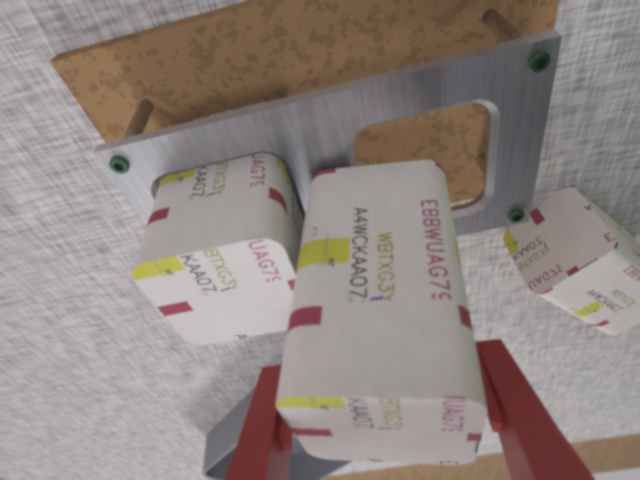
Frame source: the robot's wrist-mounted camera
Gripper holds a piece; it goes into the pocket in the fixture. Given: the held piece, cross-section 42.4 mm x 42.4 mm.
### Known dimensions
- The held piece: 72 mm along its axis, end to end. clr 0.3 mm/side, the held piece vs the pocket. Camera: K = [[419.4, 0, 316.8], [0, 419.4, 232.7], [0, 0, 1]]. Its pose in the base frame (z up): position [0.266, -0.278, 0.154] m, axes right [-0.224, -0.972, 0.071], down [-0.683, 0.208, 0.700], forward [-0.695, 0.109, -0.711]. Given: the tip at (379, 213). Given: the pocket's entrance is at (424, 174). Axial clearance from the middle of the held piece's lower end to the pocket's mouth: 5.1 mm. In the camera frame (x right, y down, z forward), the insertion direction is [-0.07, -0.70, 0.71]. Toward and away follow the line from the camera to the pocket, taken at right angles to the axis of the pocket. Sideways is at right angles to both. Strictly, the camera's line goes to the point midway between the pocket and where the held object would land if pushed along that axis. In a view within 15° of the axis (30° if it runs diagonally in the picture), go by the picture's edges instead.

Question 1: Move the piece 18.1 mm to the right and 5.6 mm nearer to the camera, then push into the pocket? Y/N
No. Swing the piece's back end 10° to the right, pivoting on its tip. Then make that move, and guide it straight in.

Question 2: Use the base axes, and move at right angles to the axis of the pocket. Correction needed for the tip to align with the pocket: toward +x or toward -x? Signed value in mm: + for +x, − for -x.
+8.4

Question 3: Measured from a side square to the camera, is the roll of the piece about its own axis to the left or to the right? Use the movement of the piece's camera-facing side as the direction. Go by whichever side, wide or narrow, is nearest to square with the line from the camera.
Left

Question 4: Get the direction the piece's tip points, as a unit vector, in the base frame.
[0.01, -0.17, -0.99]

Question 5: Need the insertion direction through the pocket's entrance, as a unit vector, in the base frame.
[0.00, 0.00, -1.00]

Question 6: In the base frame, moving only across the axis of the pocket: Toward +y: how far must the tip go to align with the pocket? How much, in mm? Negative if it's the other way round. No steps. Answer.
-17.0

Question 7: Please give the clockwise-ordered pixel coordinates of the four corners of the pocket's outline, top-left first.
(350, 135), (494, 100), (486, 207), (369, 232)

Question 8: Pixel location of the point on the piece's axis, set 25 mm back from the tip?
(380, 271)

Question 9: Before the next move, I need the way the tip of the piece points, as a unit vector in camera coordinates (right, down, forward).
[0.09, -0.73, 0.68]

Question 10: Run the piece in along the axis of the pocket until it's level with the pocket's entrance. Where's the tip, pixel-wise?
(377, 204)
